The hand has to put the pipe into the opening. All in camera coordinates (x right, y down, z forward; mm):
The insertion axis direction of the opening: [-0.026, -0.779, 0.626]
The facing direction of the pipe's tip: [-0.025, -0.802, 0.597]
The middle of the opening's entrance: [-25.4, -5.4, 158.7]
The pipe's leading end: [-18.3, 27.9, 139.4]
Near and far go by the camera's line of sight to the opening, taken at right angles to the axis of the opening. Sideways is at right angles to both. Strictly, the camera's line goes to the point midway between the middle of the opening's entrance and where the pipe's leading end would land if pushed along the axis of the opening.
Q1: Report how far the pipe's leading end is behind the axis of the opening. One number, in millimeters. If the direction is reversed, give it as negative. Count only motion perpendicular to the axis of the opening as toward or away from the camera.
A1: 4.8

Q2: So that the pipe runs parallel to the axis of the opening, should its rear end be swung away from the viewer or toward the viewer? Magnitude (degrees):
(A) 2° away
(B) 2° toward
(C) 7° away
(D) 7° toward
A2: B

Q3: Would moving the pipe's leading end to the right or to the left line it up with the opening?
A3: left
